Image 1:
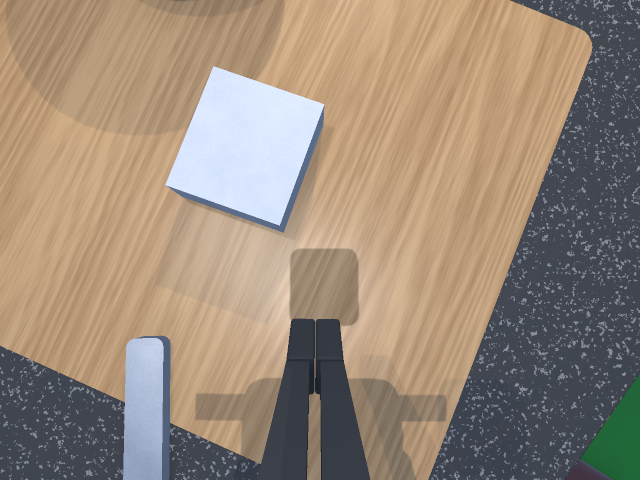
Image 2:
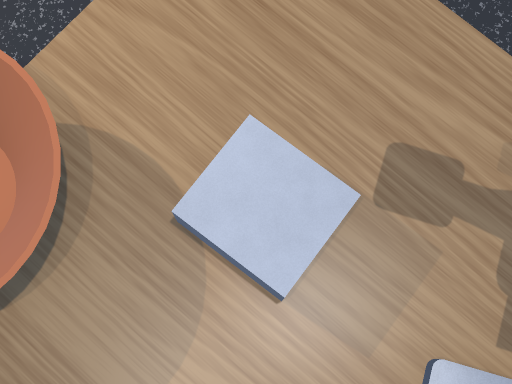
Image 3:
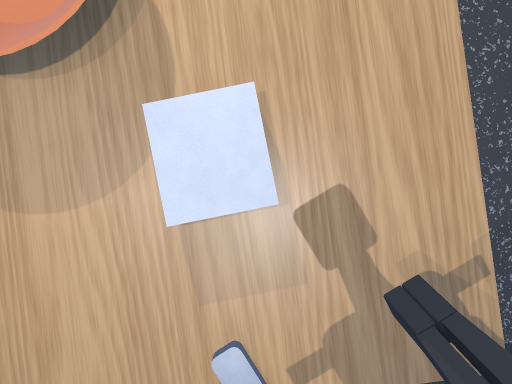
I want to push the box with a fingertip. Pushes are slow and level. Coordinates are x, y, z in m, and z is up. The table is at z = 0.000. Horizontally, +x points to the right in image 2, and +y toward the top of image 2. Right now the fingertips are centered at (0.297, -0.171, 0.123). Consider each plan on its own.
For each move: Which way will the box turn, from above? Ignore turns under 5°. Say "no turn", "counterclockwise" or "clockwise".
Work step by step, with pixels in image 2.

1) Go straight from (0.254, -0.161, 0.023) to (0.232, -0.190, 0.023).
Center of mass: (265, 208)
Path: (374, 172) to (335, 225)
Looking along the push, its line passes 0.035 m left of the center of mass.
Pushing on the left turns it clockwise.
Answer: clockwise

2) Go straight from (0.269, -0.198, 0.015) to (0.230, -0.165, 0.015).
Center of mass: (265, 208)
Path: (402, 242) to (327, 182)
Looking along the push, its line passes 0.033 m right of the center of mass.
Pushing on the right turns it counterclockwise.
Answer: counterclockwise
